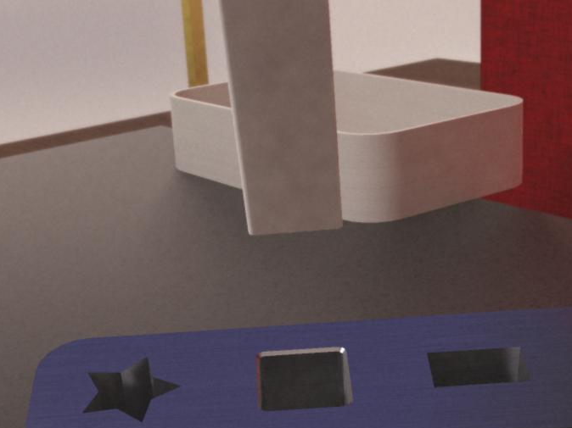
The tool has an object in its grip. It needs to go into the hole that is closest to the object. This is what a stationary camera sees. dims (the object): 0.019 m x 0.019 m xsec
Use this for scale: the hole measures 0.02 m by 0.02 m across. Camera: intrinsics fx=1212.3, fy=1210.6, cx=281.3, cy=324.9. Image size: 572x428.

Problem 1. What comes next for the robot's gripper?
Tilt the object's back end 2° to the right and 9° away from the viewer, pivoting on its tip. Then guide it straight in.
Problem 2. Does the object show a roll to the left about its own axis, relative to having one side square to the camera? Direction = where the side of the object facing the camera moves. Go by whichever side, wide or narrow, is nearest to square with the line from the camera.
yes
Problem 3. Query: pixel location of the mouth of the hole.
(303, 378)
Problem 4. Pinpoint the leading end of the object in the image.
(294, 202)
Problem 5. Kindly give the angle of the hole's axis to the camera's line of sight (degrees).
50°
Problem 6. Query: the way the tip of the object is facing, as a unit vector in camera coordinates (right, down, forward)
[0.08, 0.68, 0.72]
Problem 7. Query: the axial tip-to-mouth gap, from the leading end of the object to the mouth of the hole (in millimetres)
47.5 mm
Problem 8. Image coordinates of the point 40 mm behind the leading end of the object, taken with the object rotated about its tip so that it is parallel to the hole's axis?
(284, 19)
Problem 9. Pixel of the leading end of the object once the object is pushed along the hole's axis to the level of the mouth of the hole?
(303, 379)
